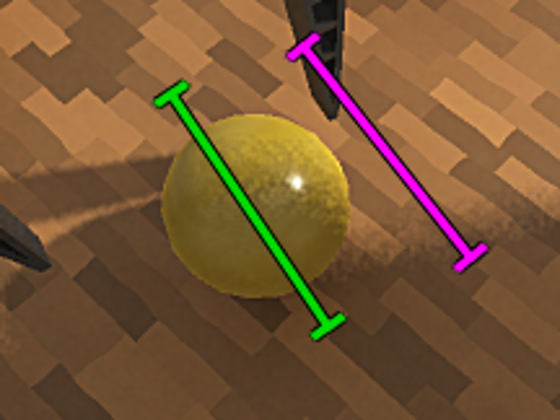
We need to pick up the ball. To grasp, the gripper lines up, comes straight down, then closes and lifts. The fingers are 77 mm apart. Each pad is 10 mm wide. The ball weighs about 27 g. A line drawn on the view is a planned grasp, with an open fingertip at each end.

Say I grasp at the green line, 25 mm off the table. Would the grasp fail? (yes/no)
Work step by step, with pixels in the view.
Open fingertips: [171, 94] and [328, 326]
Way in: clear.
The fingers overlap it by 19 mm from their tips.
Width at the pads: 43 mm
Once gripped, the pads press on it about 10° from head-on.
Weight: about 27 g
Center of mass: [258, 207], 2 mm horizontally from the middle of where it's gripped
The pads can hold that.
Answer: no
